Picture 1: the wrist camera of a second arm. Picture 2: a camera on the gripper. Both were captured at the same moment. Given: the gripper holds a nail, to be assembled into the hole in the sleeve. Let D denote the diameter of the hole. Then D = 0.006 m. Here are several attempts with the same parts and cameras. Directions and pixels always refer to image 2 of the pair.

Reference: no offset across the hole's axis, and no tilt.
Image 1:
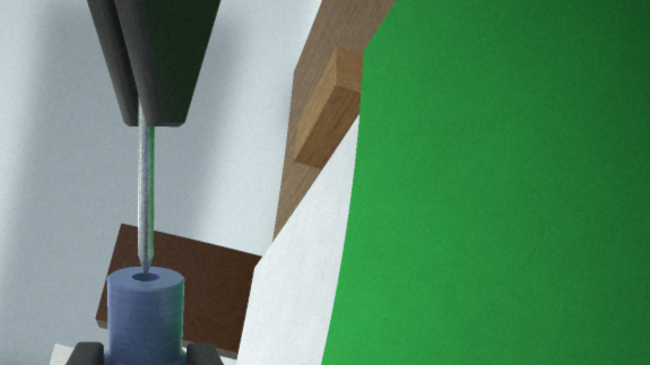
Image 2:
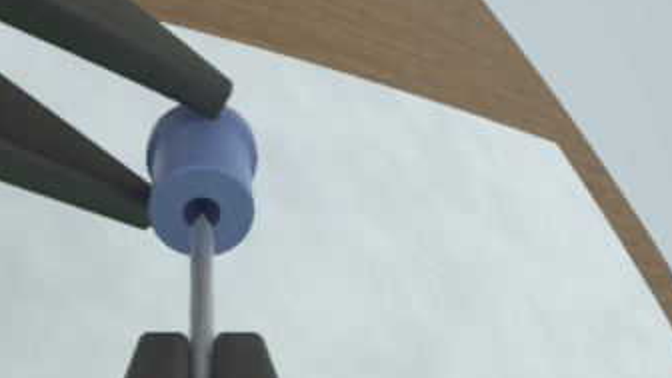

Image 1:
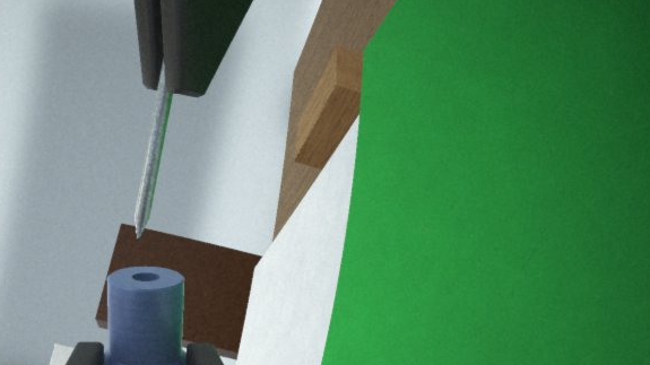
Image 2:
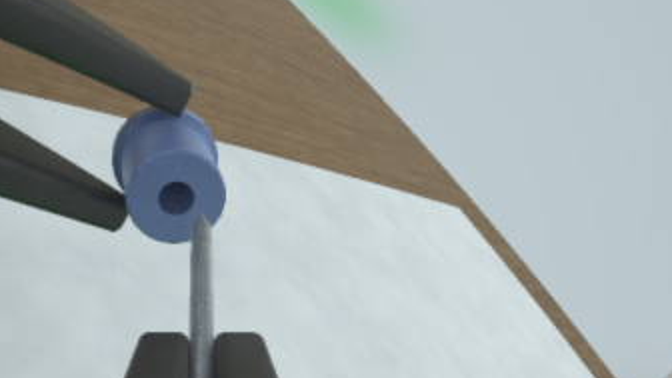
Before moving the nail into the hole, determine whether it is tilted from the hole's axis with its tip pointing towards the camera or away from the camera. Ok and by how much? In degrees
5° towards

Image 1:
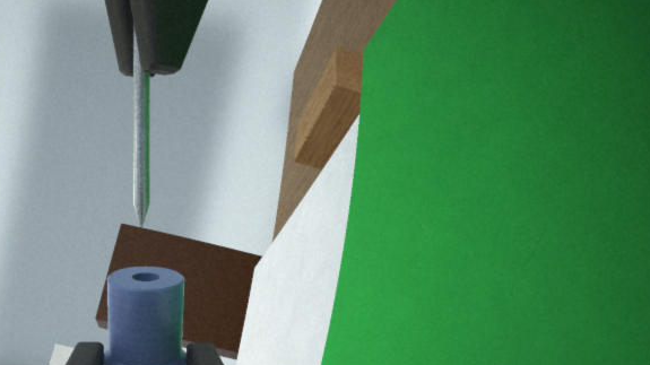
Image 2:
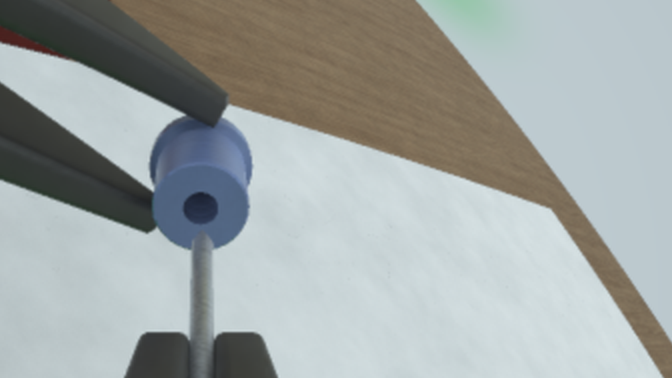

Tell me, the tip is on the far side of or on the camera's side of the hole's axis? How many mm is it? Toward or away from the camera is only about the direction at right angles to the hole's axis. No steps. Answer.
0.9 mm to the camera's side

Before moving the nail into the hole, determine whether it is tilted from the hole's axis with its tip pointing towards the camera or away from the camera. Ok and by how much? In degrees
0°

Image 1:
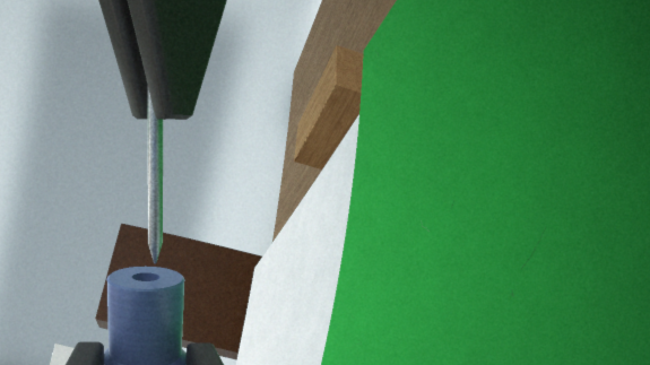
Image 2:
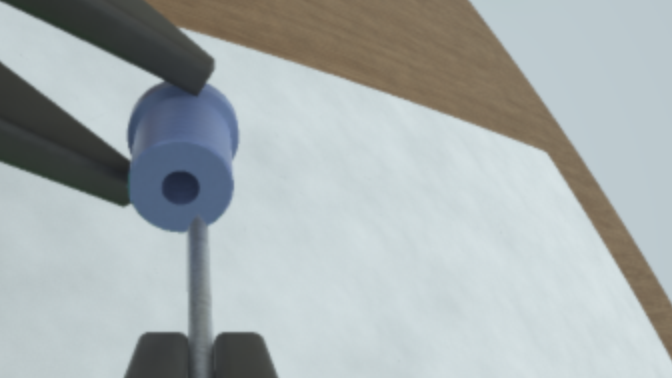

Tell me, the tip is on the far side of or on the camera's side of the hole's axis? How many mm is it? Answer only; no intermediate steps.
3.8 mm to the far side

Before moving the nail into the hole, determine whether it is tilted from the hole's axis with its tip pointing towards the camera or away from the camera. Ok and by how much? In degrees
0°
